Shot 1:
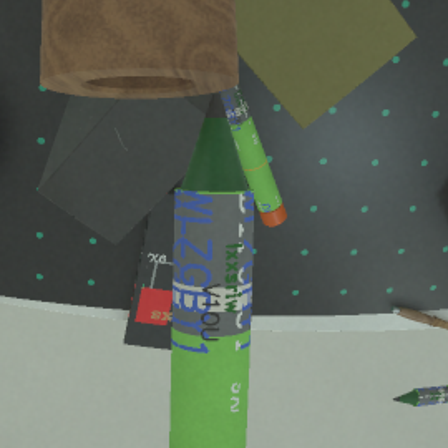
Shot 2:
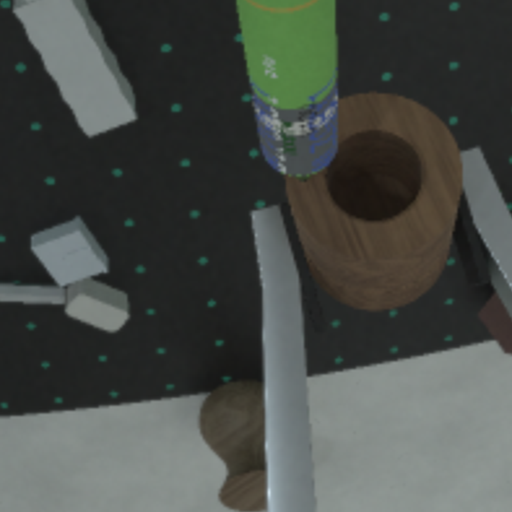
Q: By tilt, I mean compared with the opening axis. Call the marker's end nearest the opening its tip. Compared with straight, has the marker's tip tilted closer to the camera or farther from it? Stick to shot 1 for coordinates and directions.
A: Closer to the camera.

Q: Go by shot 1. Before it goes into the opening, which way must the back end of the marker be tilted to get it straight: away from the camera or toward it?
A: The back end must be tilted 3.7° toward the camera.

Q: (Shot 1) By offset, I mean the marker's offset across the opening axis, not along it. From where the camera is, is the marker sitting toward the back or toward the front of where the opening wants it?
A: back

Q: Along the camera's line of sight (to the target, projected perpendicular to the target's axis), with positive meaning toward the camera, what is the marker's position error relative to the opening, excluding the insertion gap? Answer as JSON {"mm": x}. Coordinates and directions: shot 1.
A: {"mm": -2.0}

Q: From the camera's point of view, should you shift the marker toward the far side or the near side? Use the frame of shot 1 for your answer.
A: The near side

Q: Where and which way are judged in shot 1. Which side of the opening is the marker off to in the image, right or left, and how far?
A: Right, 13.0 mm

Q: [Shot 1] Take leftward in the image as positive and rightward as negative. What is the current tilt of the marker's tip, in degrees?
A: -2.8°

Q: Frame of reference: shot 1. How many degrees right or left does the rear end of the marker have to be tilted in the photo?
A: 2.8° right.
